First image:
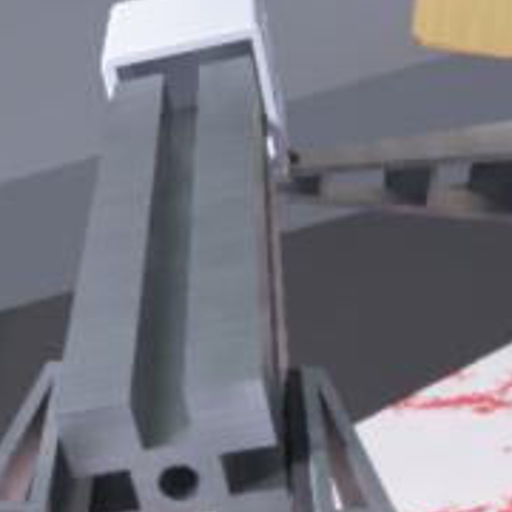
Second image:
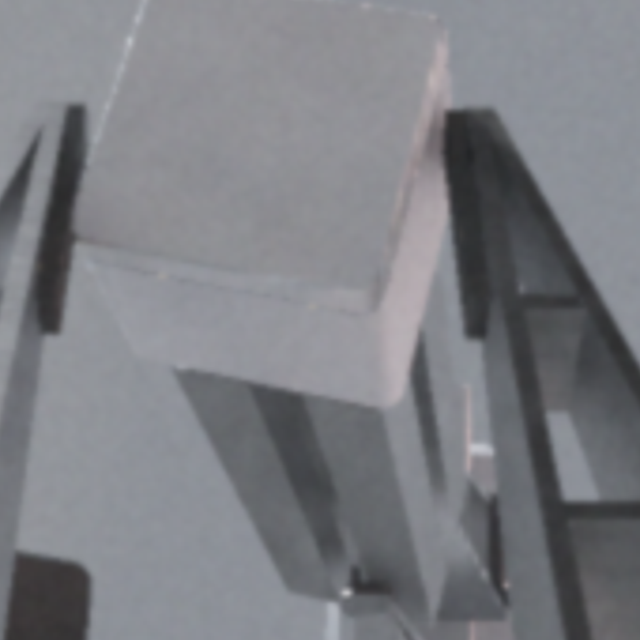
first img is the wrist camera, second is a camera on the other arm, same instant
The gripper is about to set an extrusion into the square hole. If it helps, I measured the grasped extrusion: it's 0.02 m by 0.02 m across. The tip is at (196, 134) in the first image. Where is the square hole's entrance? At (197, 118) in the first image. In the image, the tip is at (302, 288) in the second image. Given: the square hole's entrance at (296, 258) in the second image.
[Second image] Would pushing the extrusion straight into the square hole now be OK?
Yes. It's lined up and straight, so slide it straight in.
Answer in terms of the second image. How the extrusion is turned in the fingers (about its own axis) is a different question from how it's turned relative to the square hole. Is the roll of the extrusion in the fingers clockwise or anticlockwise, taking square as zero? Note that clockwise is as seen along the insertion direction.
Anticlockwise
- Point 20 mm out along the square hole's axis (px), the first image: (195, 172)
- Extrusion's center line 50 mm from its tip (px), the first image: (188, 299)
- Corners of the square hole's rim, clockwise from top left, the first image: (114, 66), (251, 37), (277, 167), (146, 193)
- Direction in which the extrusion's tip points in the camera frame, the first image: [0.03, -0.59, 0.81]
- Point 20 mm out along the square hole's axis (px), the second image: (320, 341)
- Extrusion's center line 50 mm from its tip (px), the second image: (353, 454)
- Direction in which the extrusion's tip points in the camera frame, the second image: [-0.13, -0.41, -0.90]
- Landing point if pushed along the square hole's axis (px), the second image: (293, 258)
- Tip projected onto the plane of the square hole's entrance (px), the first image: (197, 116)
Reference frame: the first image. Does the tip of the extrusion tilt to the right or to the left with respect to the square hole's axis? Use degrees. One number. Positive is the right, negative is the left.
1
